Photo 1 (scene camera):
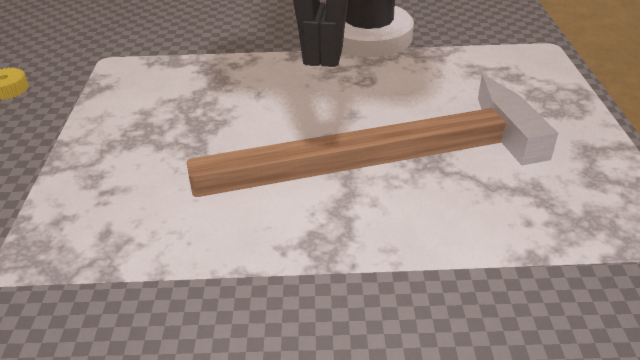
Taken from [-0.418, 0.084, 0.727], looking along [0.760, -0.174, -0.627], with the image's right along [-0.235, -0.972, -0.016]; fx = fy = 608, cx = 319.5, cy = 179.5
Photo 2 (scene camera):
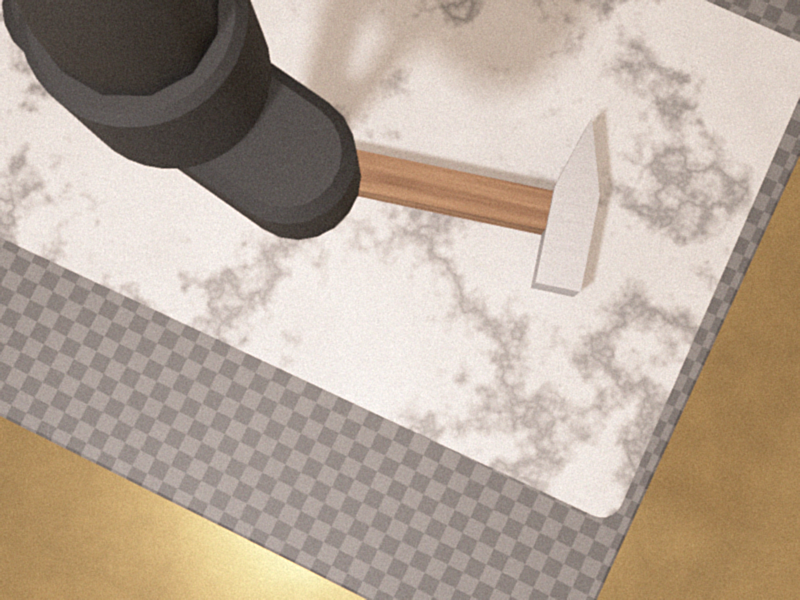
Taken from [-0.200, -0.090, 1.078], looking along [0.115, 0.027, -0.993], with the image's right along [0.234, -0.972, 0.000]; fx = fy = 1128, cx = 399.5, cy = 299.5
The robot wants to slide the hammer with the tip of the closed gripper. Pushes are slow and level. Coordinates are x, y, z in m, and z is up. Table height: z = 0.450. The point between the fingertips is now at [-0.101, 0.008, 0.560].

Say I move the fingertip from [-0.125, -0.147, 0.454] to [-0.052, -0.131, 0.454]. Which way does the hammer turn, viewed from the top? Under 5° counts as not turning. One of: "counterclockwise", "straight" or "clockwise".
straight
